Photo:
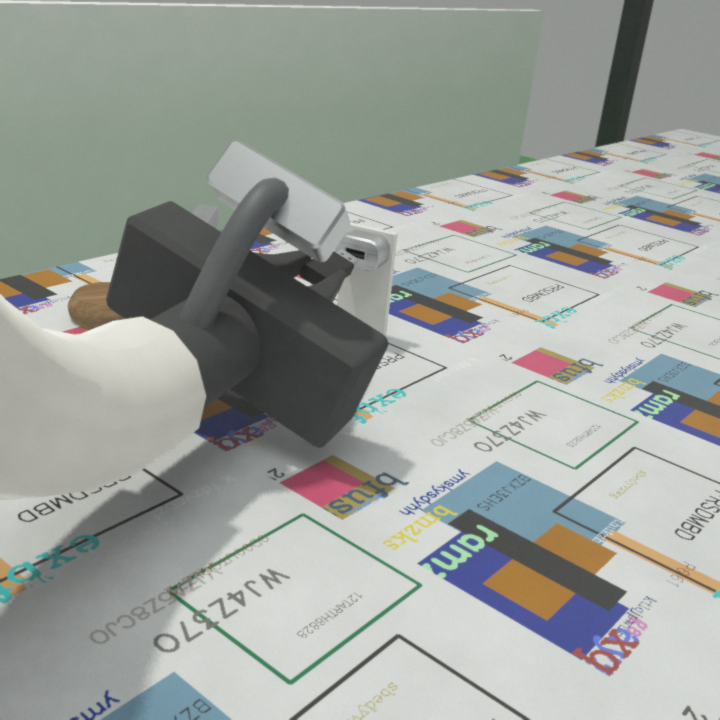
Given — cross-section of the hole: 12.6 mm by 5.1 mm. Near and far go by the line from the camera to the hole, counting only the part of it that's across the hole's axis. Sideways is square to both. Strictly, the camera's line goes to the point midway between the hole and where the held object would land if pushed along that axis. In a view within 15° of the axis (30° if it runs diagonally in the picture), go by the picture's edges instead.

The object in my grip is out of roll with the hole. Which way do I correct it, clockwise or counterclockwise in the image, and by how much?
Counterclockwise, by 19°.
